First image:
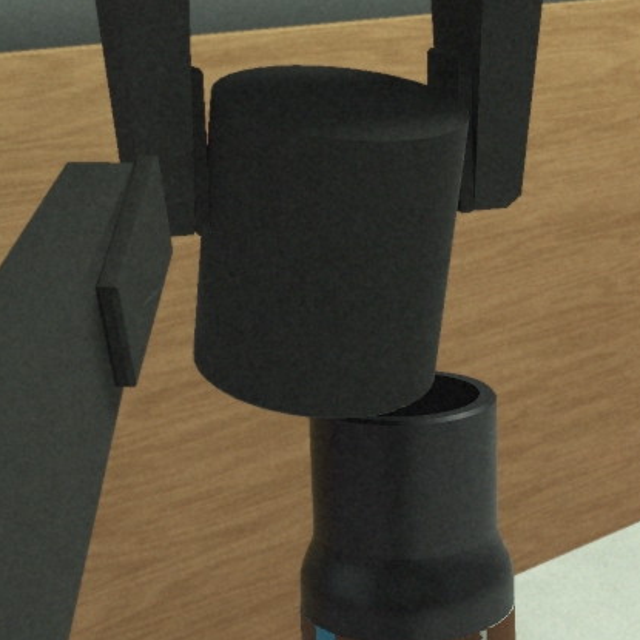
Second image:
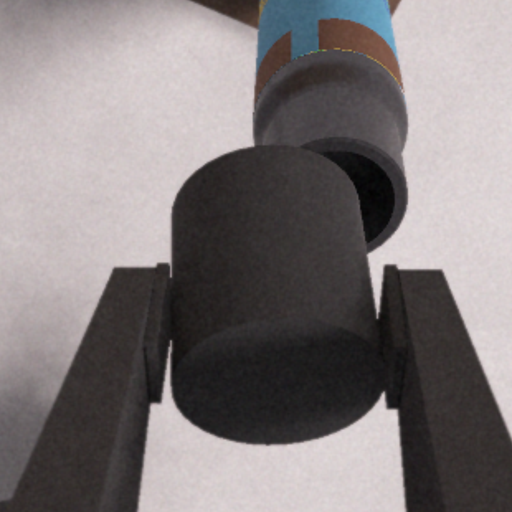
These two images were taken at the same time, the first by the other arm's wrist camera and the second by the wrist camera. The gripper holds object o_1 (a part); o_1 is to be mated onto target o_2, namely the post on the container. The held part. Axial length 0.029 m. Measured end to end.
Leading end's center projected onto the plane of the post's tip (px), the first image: (315, 402)
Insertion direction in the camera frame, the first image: [0.03, 0.97, 0.25]
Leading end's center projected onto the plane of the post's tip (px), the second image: (265, 200)

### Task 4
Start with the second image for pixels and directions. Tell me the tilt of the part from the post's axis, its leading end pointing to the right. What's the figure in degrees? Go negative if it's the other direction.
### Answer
-4

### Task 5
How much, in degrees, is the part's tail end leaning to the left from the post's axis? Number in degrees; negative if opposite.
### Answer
-4

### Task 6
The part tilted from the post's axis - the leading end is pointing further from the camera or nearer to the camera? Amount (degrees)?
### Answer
Nearer, 12 degrees

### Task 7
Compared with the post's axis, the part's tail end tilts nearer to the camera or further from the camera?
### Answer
Further
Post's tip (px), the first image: (402, 394)
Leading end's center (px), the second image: (264, 216)
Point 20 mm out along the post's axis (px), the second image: (338, 290)
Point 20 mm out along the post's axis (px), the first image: (397, 212)

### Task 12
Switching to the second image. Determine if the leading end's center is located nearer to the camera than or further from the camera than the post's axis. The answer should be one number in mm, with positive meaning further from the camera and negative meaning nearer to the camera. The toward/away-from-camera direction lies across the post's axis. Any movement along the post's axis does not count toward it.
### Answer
-1

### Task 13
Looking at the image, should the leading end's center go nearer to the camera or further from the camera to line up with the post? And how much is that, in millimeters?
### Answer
Further, 1 mm
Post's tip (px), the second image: (333, 204)
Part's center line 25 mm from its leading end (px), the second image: (275, 360)
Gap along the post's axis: 4 mm
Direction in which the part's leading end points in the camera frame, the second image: [0.00, -0.80, 0.60]
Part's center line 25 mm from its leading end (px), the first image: (336, 140)
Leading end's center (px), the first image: (314, 364)
